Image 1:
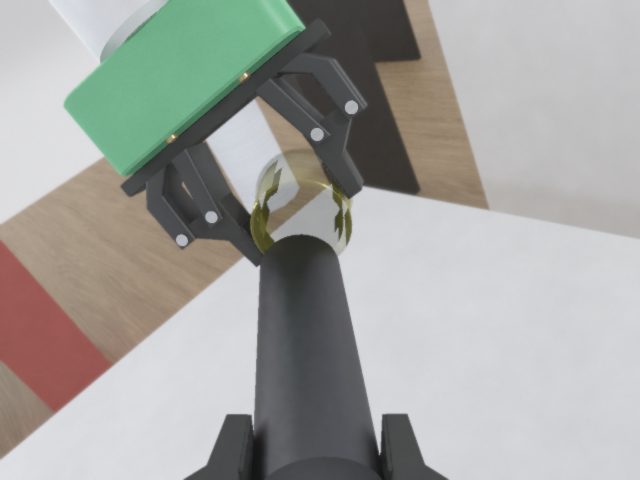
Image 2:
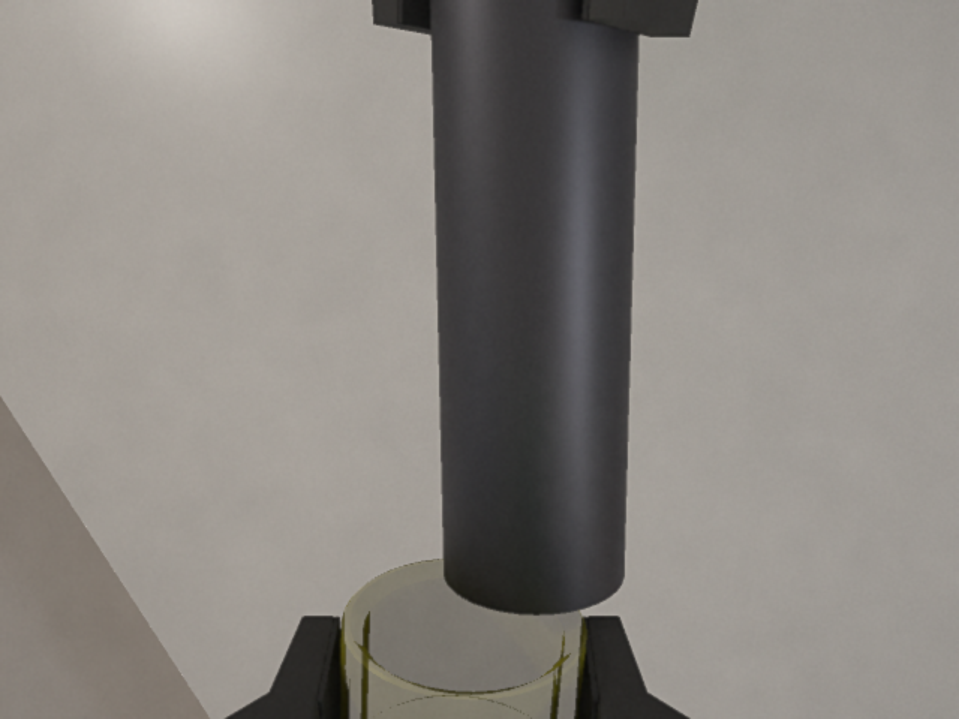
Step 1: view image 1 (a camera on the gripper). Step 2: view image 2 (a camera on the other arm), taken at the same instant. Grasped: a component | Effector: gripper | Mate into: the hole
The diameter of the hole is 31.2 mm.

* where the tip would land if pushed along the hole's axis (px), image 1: (300, 267)
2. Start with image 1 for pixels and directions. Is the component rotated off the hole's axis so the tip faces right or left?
left
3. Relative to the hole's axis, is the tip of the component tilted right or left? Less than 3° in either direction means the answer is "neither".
left
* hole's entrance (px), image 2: (464, 617)
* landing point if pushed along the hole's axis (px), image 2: (532, 577)
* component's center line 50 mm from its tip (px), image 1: (307, 354)
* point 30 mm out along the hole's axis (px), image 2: (475, 435)
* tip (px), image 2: (533, 569)
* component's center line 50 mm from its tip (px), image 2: (533, 274)
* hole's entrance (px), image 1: (301, 227)
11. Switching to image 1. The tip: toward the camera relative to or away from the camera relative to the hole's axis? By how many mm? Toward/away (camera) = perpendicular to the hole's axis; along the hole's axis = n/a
away, 17.3 mm
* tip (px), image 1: (300, 269)
